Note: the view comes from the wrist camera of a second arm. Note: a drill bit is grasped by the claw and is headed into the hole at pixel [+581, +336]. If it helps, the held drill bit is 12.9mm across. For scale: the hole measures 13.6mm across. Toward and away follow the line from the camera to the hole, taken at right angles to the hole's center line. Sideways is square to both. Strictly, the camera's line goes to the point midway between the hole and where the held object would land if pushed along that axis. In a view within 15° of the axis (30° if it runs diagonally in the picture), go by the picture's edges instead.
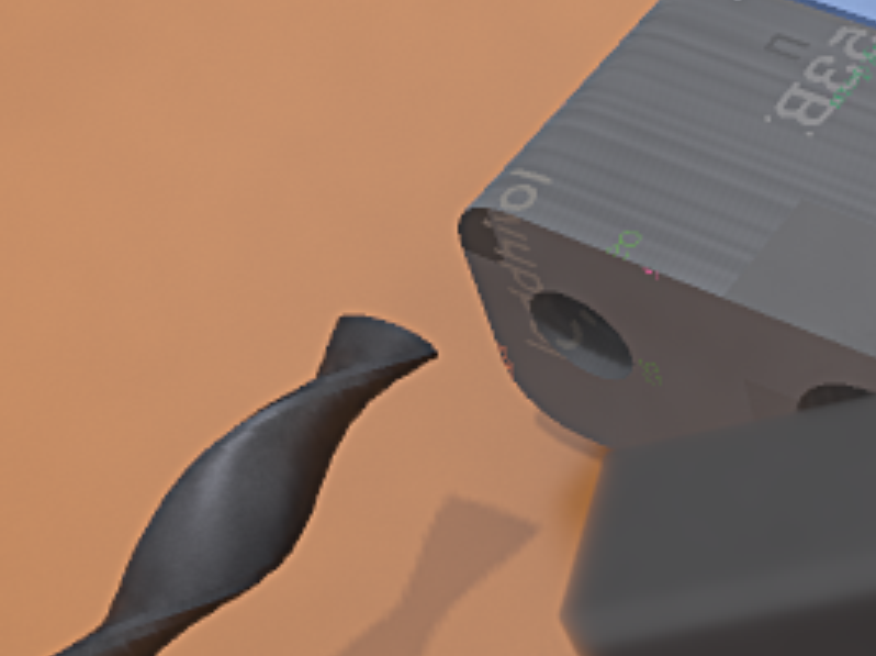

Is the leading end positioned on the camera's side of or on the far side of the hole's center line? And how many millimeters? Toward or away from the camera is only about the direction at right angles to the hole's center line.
7.1 mm to the camera's side
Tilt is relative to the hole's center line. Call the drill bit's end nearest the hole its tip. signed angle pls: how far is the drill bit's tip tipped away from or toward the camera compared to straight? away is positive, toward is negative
+4°
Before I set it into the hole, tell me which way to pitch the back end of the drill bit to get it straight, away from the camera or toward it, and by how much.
Away from the camera by 4°
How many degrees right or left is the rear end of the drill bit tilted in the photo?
2° right.
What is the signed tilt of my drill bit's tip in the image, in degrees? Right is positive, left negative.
-2°
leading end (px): (387, 337)
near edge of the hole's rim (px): (600, 315)
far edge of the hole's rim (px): (562, 355)
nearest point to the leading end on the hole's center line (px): (483, 451)
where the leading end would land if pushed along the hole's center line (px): (491, 223)
